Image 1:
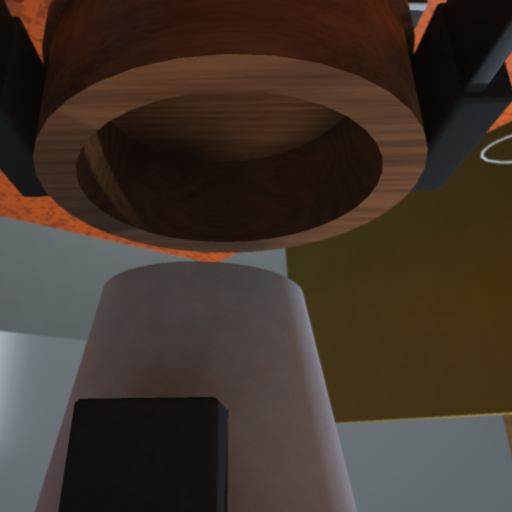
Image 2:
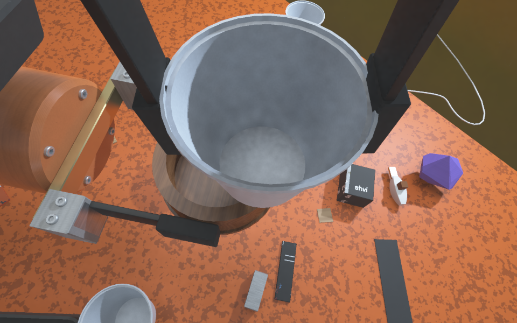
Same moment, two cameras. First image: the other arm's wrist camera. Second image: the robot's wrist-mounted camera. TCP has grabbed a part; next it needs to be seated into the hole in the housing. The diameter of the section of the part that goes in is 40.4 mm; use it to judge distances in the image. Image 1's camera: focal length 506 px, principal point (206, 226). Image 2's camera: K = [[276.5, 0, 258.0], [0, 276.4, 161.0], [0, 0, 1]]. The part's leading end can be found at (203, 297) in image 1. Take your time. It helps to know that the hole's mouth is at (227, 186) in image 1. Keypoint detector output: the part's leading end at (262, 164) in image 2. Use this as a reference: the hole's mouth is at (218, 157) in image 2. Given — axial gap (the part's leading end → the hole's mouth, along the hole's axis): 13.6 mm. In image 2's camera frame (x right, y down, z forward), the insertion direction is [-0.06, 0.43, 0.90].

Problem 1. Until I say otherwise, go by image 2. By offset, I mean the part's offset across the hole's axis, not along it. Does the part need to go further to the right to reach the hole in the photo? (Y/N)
N

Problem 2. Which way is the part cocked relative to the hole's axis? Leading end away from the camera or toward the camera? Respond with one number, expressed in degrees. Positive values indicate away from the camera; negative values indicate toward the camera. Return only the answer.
1

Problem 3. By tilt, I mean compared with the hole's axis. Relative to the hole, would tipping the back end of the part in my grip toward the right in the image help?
Yes

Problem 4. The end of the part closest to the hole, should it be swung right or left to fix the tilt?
It should be swung left.

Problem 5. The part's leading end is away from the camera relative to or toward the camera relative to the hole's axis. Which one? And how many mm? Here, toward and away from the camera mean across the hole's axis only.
10 mm toward

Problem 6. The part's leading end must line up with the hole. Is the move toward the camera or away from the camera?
away

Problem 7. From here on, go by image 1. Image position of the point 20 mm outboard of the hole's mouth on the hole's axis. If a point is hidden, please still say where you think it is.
(229, 297)

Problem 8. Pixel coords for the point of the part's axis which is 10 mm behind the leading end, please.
(201, 346)

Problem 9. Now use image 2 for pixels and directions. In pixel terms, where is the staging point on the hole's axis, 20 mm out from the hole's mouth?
(215, 137)

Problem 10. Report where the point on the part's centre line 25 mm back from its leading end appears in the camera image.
(265, 136)

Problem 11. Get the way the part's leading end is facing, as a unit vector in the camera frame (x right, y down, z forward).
[-0.03, 0.42, 0.91]

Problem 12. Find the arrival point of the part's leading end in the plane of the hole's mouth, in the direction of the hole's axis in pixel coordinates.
(260, 175)

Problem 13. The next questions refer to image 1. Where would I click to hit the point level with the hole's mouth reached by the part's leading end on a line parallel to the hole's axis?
(203, 236)
